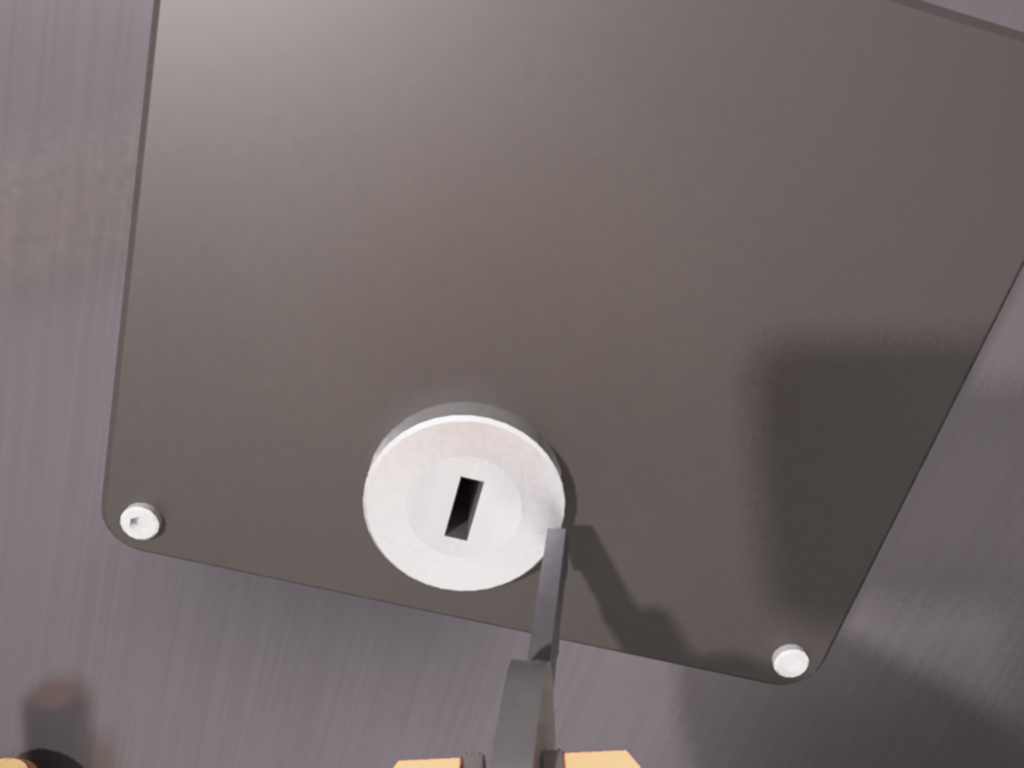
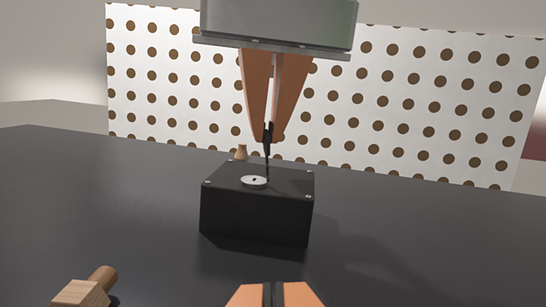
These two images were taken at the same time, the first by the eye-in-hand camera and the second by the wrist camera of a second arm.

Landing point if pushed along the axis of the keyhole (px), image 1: (559, 536)
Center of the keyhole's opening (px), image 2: (254, 179)
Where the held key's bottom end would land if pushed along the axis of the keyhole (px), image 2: (267, 181)
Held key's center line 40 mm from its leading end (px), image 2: (266, 137)

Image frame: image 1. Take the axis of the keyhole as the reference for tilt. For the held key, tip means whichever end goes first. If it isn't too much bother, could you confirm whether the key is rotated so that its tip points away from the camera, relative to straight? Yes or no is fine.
No

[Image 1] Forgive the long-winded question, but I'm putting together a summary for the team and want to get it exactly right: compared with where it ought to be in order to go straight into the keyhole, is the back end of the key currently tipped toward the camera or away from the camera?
Away
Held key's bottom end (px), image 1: (559, 538)

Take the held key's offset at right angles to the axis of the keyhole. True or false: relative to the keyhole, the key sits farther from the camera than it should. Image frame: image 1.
True
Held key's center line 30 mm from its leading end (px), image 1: (532, 749)

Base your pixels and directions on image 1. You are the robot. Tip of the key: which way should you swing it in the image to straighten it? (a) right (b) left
b

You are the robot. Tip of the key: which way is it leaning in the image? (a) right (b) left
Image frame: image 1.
a
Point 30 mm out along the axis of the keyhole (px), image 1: (450, 688)
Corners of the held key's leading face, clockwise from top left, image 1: (550, 530), (568, 531), (568, 546), (551, 545)
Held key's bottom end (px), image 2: (267, 181)

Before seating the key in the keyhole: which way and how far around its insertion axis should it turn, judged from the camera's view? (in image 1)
clockwise 18.0°

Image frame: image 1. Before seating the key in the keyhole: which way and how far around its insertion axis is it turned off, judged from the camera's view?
counterclockwise 18.0°
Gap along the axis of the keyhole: 0 mm
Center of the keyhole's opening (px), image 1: (464, 508)
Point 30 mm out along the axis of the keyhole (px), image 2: (257, 146)

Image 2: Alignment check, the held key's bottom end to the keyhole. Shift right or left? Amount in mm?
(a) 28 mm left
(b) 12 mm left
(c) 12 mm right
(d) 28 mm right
b
